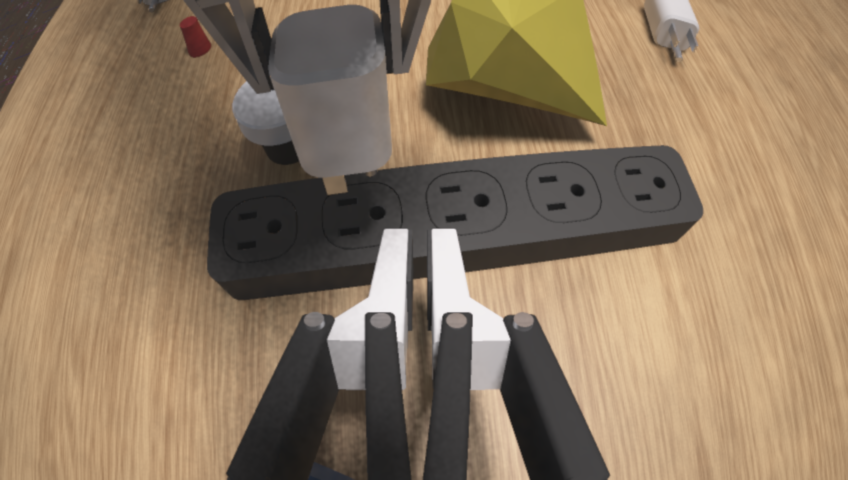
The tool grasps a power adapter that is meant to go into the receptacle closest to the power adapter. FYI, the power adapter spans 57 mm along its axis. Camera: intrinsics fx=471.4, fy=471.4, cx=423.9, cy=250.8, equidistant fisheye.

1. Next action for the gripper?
It's lined up and straight, so push it straight in.
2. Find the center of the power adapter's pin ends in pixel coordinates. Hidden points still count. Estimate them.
(352, 173)
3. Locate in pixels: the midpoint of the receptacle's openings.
(361, 214)
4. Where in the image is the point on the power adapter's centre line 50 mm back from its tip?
(328, 57)
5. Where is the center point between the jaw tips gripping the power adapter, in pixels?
(331, 69)
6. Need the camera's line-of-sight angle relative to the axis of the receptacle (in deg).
30°
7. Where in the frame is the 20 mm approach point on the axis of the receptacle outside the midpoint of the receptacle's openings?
(355, 185)
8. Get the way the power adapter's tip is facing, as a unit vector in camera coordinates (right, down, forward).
[-0.01, 0.42, 0.91]
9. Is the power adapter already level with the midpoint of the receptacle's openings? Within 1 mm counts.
no
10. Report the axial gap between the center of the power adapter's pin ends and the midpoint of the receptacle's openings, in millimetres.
27.4 mm
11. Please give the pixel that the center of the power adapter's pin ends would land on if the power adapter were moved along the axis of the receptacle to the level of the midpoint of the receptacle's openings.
(361, 214)
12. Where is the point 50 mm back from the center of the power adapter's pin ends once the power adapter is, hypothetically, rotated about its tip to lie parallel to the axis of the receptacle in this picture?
(328, 57)
